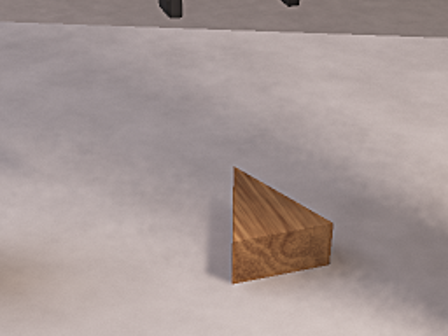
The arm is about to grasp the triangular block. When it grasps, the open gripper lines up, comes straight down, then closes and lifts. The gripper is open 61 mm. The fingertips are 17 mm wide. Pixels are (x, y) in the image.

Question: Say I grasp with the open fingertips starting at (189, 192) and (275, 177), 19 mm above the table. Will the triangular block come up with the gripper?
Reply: Yes.
